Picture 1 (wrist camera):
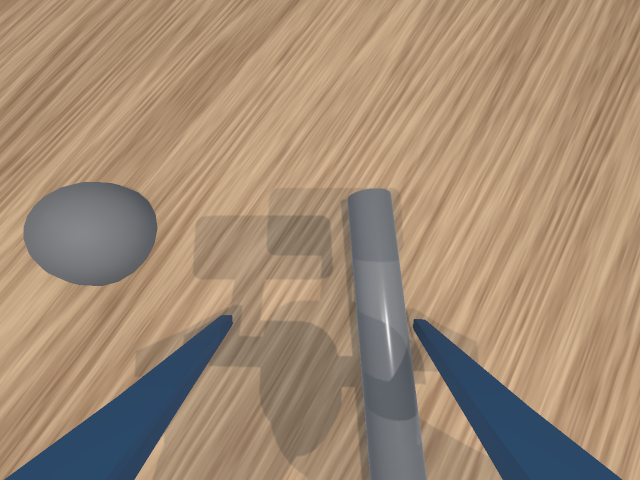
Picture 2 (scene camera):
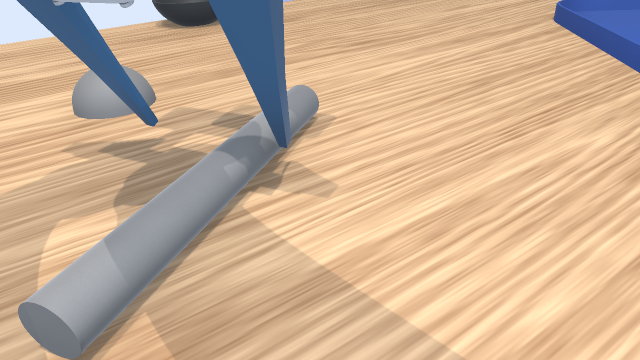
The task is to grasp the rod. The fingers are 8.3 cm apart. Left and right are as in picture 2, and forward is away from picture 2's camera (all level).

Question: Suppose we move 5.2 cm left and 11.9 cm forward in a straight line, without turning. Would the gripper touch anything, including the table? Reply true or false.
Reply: true
